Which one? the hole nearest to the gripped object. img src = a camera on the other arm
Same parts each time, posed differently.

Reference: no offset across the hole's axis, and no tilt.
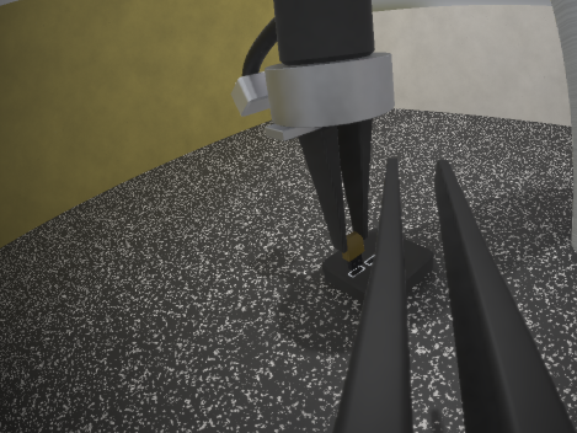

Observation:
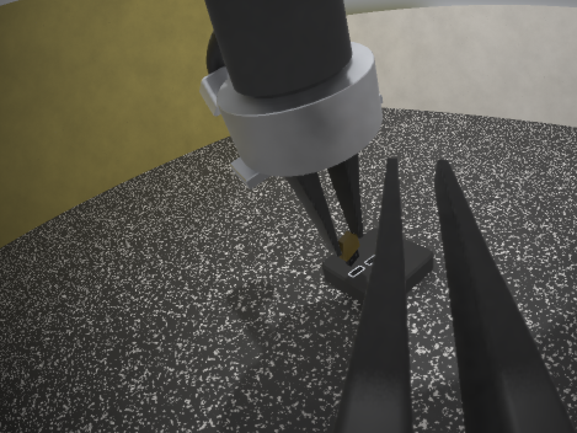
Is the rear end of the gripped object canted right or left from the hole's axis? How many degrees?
6° left
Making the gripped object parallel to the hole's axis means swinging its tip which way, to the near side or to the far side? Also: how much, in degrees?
17° to the near side
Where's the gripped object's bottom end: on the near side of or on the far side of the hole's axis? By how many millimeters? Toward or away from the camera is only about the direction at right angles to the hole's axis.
1.1 mm to the near side
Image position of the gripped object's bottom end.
(353, 260)

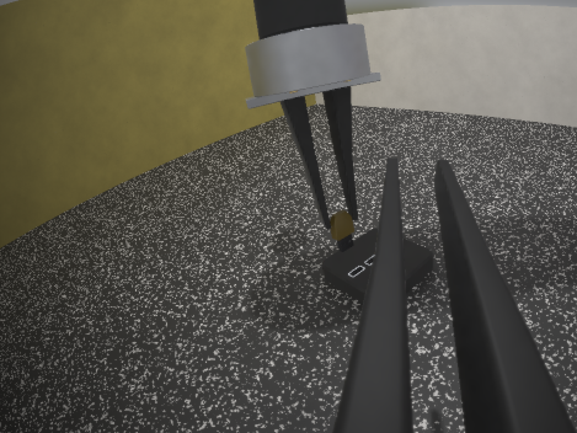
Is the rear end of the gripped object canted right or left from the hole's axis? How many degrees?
3° left
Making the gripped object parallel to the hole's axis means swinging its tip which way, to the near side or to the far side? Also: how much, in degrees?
5° to the far side
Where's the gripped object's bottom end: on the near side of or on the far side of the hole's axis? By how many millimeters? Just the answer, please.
2.7 mm to the far side
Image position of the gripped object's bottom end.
(346, 248)

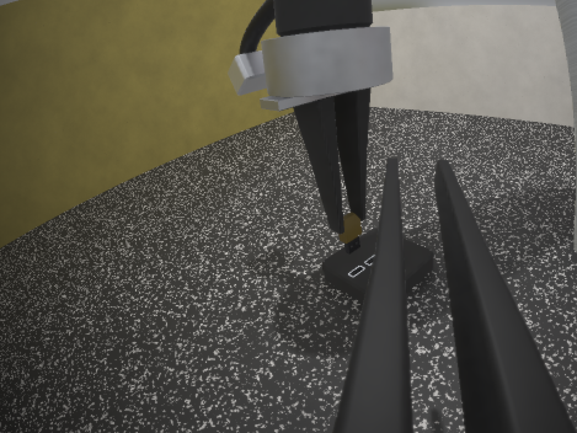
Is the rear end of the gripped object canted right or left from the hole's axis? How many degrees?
0°
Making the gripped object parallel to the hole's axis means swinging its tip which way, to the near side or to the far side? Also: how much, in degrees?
0°
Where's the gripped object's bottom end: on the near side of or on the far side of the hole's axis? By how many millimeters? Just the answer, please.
0.0 mm
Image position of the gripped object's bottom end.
(353, 249)

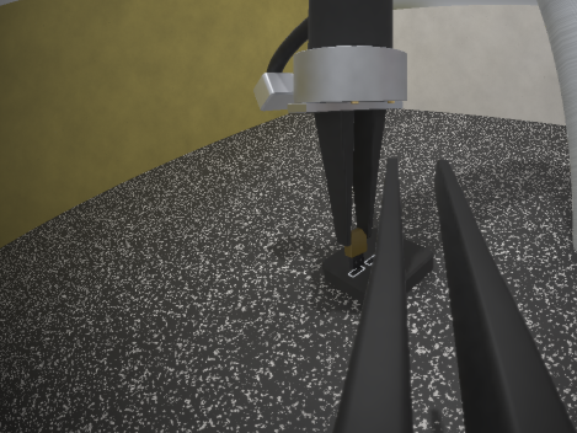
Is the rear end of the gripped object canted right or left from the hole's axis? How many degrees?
5° right
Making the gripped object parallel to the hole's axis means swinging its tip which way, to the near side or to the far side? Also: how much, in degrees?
11° to the far side
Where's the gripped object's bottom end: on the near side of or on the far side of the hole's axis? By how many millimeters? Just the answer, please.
4.4 mm to the near side
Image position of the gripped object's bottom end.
(356, 266)

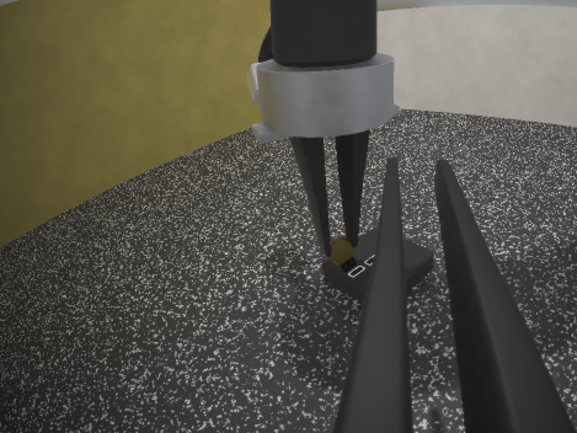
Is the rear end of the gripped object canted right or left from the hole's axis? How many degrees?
13° left
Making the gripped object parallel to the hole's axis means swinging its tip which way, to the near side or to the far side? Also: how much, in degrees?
10° to the near side
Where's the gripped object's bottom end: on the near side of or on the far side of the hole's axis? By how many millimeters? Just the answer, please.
2.6 mm to the near side
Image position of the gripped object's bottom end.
(350, 267)
